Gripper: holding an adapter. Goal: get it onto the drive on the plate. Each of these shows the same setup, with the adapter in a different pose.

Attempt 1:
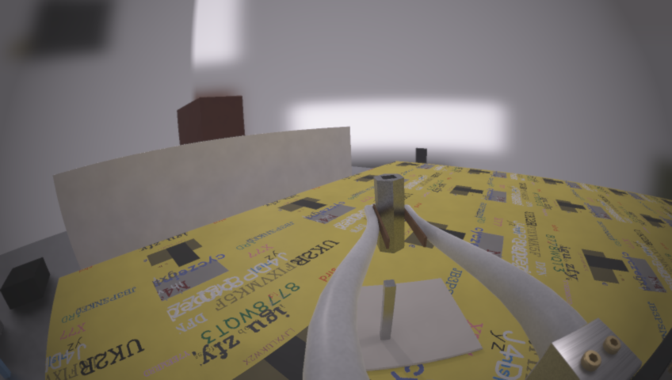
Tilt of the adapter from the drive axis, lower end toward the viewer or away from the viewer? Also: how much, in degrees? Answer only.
1.9 deg away
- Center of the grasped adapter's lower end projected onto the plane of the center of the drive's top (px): (388, 277)

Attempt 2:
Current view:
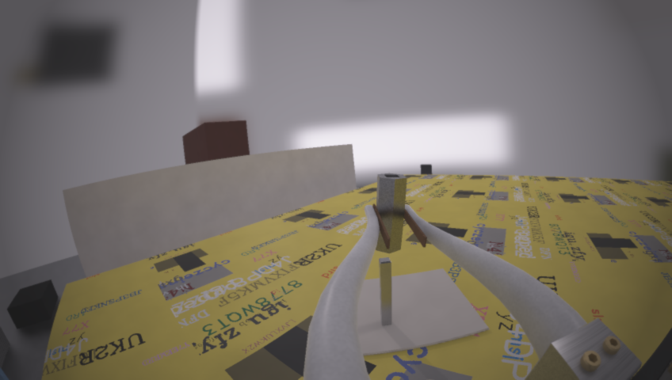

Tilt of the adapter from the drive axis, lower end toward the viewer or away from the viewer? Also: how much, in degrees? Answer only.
3.4 deg away
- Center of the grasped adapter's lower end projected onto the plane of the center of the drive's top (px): (387, 263)

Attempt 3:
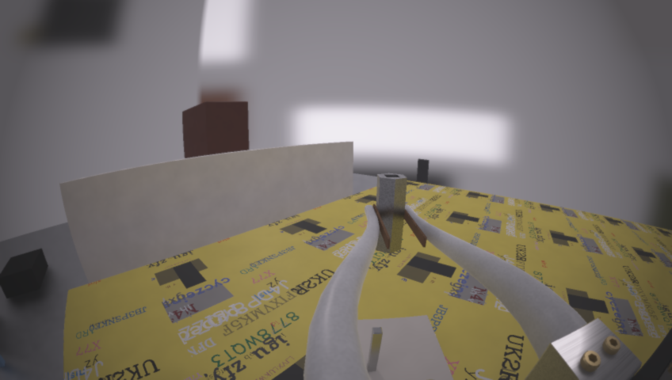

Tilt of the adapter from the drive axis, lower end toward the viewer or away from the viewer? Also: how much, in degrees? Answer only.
0.0 deg
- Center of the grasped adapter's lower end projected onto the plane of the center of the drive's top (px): (377, 329)

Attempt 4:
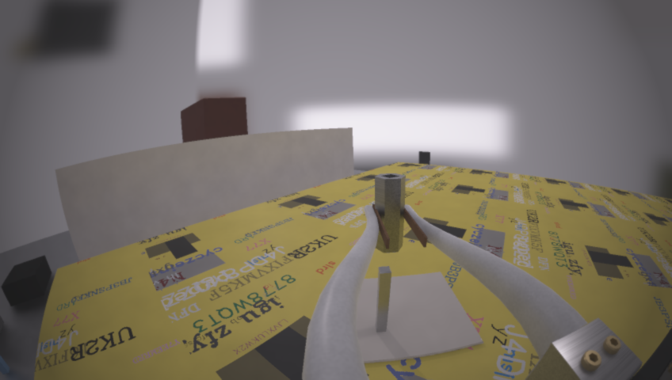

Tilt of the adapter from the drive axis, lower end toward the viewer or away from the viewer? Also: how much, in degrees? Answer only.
0.0 deg
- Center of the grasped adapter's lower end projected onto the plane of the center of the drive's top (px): (387, 264)

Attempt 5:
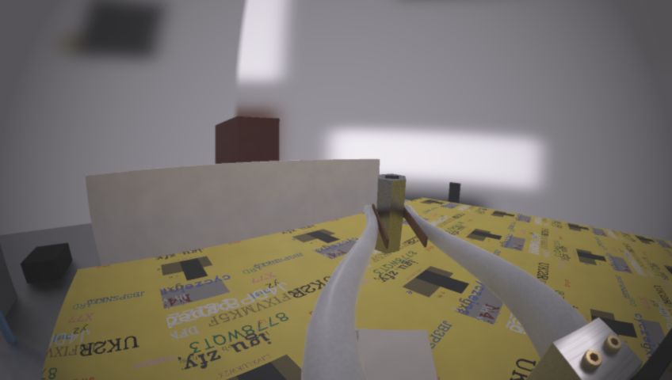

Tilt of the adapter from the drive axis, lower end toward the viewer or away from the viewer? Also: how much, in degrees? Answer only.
7.9 deg away
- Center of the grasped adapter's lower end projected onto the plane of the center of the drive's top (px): (379, 321)

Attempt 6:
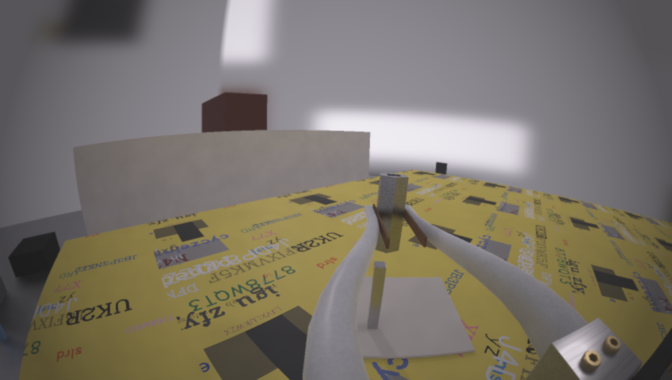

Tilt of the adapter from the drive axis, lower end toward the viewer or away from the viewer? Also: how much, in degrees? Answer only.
1.9 deg toward
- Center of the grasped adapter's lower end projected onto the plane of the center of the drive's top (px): (383, 262)

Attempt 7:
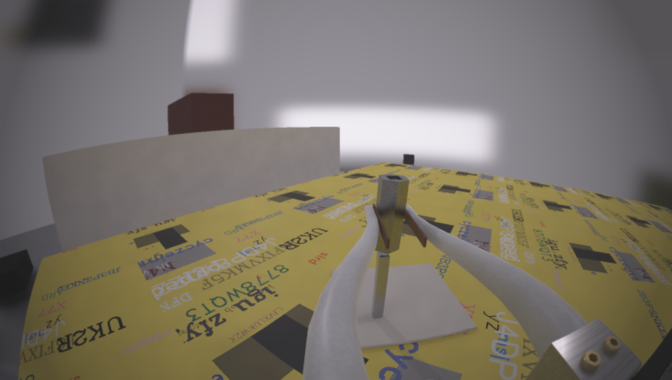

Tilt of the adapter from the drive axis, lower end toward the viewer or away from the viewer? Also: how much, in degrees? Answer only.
3.1 deg away
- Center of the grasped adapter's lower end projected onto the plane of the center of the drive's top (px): (384, 255)

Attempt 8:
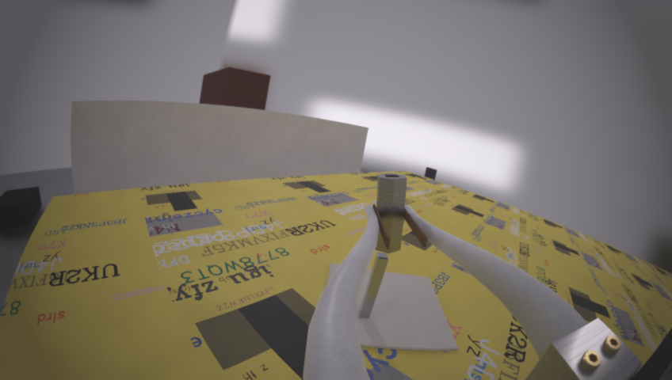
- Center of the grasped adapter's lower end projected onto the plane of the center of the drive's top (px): (383, 259)
